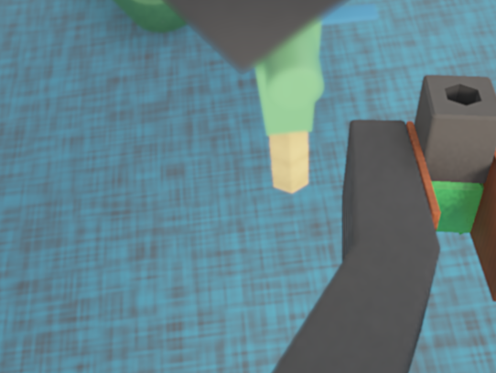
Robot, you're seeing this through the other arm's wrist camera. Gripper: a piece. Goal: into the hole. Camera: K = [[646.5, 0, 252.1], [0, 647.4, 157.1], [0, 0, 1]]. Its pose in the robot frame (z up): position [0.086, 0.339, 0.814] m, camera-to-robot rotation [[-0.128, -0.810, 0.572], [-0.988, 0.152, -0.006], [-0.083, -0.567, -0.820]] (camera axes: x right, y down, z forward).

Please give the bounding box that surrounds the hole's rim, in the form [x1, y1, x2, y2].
[444, 84, 481, 105]
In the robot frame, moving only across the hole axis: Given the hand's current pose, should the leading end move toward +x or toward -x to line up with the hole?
+x
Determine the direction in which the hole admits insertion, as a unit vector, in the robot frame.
[-0.25, 0.11, -0.96]
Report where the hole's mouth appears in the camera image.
[462, 94]
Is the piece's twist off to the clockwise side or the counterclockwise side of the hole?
counterclockwise
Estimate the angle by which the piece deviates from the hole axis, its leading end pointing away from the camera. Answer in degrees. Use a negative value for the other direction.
11.4
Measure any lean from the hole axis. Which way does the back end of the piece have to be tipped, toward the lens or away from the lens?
Away from the lens
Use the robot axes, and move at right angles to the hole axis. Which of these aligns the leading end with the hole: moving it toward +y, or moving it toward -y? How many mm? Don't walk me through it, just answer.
26.9 mm -y
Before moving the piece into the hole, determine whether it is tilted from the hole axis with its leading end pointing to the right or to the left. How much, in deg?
1.1 degrees right
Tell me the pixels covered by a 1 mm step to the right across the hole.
7.4
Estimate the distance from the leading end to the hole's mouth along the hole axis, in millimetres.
0.6
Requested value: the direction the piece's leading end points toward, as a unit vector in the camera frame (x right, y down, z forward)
[0.07, 0.62, 0.78]
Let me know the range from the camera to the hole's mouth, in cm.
9.7 cm
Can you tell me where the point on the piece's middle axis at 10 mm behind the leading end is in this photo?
[287, 122]
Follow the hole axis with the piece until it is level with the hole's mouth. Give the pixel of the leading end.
[289, 181]
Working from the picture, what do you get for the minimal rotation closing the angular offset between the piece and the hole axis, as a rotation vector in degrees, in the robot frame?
[5, 10, 0]
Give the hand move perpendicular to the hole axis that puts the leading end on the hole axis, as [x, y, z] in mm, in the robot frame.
[14.0, -26.9, -6.5]
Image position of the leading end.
[290, 177]
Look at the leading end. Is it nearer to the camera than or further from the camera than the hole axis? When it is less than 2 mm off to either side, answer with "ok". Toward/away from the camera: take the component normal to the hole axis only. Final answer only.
Nearer
